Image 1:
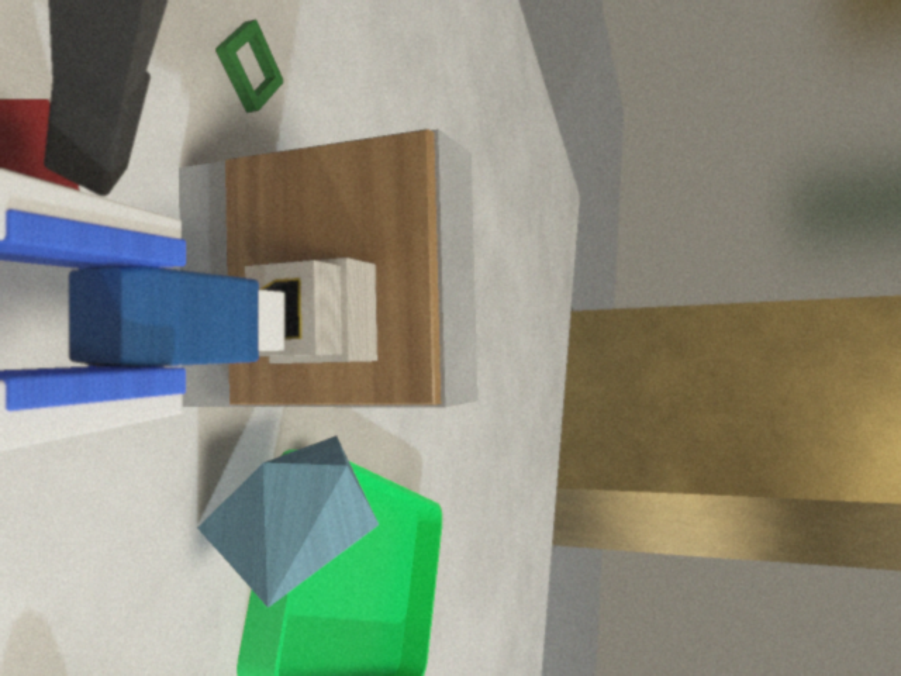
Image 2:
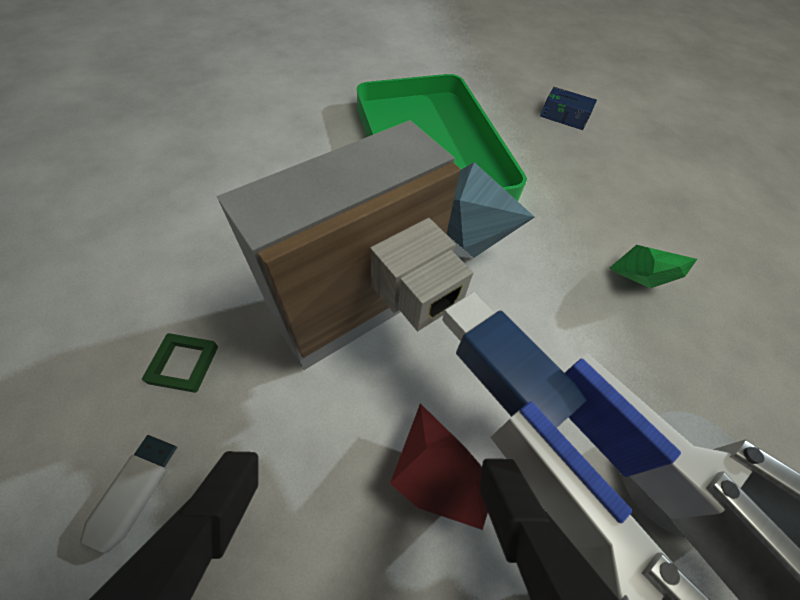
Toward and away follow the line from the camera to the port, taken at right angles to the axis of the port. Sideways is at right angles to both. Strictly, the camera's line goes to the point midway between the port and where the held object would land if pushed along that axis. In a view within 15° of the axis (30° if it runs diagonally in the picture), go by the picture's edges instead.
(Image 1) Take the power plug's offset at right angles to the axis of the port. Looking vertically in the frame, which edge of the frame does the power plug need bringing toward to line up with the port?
The top edge
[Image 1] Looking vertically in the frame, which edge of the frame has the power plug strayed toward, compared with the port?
The bottom edge
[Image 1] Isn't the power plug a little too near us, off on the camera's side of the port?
No
